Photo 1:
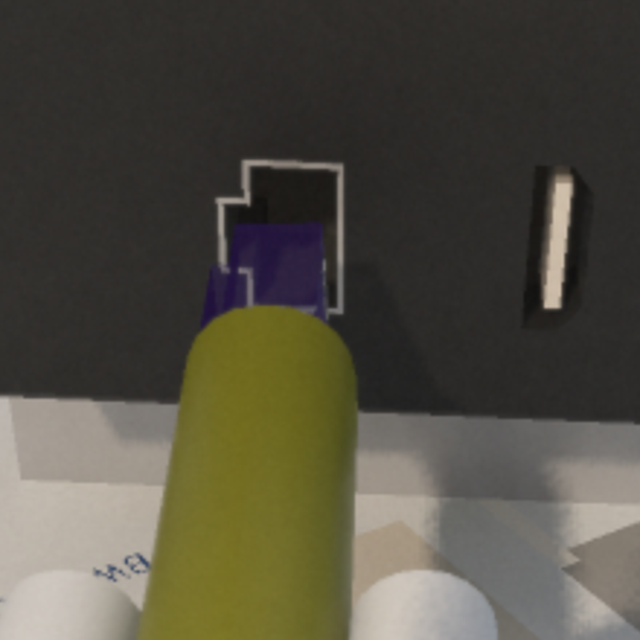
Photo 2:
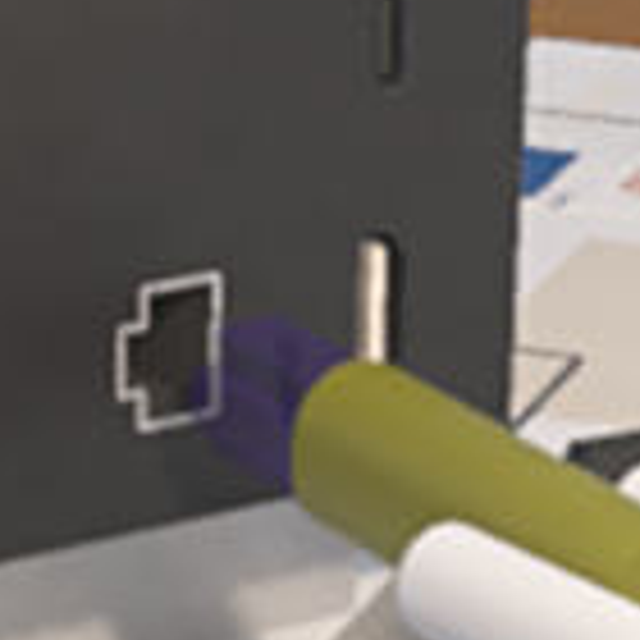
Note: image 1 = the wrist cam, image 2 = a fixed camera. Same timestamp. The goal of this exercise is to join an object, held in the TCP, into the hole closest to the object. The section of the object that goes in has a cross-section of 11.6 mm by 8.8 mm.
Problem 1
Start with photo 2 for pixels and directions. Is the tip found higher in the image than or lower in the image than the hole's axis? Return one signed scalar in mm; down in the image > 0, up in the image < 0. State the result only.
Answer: -0.1

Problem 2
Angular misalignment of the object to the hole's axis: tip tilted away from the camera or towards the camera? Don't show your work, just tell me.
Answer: Towards

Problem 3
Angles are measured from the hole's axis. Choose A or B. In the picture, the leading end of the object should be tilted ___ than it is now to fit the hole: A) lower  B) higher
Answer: A

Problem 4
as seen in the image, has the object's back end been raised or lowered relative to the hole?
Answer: it's been lowered.

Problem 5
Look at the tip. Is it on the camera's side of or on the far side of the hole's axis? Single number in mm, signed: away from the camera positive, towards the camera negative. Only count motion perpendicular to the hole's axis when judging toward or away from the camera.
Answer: -0.1

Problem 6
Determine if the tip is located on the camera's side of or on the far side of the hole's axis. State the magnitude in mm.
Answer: Camera's side, 0.1 mm

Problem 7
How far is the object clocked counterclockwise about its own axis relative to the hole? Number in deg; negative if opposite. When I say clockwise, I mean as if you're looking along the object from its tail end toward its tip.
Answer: 3

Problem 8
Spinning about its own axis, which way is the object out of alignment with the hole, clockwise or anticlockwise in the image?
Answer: It's out anticlockwise.
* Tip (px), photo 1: x=284, y=290
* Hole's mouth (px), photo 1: x=294, y=238
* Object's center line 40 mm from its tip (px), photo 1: x=250, y=620
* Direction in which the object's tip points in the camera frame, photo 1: [-0.03, -0.69, 0.73]
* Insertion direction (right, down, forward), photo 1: [-0.01, -0.64, 0.76]
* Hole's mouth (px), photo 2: x=179, y=351
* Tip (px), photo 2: x=242, y=382
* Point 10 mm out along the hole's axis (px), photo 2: x=243, y=383
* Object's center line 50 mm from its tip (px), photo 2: x=609, y=591
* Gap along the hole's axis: 10.0 mm
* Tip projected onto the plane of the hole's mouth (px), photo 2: x=178, y=349
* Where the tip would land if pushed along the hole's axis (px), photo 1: x=293, y=236
